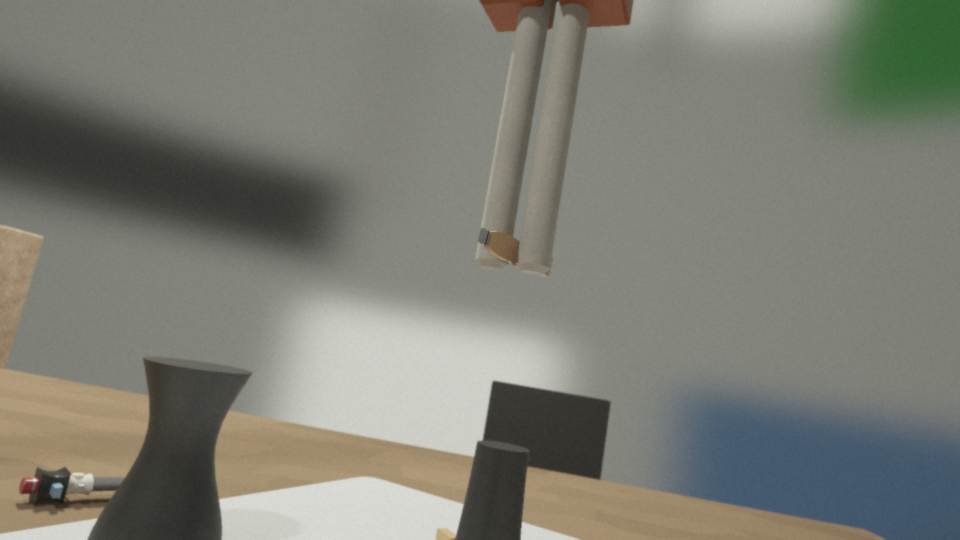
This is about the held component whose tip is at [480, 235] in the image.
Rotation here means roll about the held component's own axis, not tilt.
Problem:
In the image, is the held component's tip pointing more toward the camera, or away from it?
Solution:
Toward

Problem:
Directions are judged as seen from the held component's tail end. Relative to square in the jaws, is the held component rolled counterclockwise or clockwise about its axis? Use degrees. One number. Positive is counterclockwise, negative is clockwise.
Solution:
6

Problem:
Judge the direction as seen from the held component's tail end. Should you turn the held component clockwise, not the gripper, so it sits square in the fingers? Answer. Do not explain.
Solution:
Yes

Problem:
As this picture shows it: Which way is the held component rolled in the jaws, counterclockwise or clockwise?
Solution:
Clockwise
